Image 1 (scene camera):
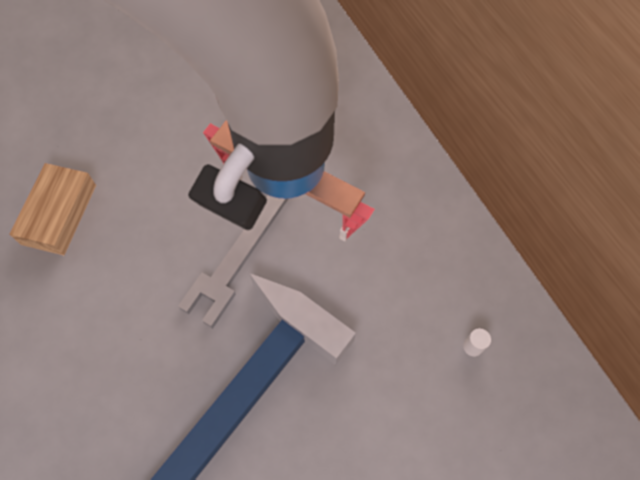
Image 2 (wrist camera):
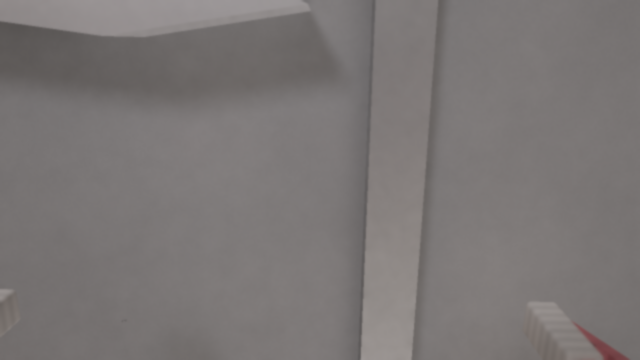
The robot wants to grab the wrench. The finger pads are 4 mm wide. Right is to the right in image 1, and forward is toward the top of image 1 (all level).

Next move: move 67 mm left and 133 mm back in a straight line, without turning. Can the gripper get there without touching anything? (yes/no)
yes
